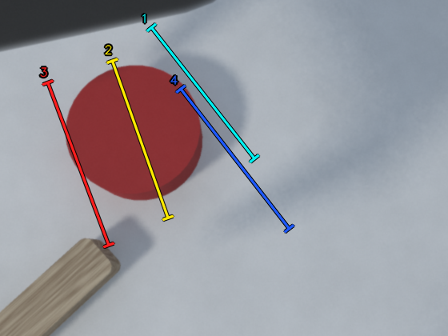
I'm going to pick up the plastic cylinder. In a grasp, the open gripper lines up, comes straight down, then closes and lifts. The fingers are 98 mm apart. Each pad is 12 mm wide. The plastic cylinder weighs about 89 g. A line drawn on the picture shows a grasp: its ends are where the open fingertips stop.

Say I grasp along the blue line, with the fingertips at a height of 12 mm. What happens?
A finger hits the plastic cylinder on the way in.
